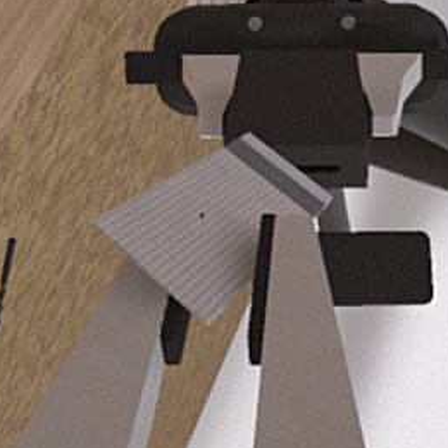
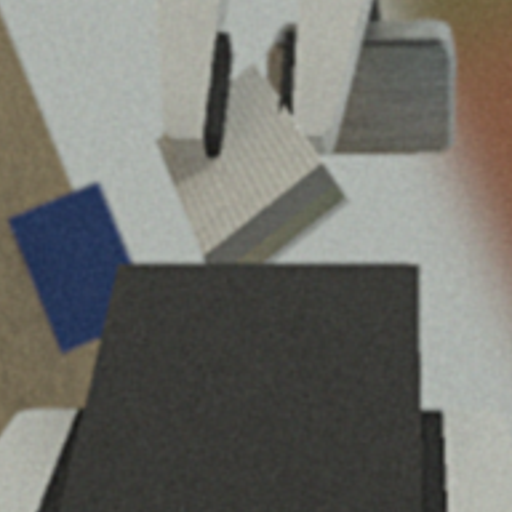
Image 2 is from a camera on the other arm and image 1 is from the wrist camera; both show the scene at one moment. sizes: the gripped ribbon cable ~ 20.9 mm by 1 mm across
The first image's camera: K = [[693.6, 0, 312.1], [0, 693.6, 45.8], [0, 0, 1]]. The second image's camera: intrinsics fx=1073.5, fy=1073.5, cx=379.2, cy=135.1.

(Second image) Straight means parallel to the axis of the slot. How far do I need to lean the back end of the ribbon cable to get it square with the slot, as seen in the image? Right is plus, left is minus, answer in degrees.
19°
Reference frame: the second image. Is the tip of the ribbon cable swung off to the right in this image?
Yes.
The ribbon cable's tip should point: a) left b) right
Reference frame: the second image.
a
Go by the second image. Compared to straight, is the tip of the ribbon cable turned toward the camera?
Yes
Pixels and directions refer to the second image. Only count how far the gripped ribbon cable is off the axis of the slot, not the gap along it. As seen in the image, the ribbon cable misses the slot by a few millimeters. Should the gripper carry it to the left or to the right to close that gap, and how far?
To the left, 2 mm
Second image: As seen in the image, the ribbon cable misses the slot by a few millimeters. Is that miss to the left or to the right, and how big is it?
To the right, 2 mm
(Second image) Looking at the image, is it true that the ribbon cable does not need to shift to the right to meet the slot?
Yes
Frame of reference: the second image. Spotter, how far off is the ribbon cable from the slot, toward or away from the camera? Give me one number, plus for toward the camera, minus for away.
-12 mm
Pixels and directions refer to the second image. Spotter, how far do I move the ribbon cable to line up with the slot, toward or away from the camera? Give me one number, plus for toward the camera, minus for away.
+12 mm
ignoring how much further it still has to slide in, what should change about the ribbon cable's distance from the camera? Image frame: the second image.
make it closer
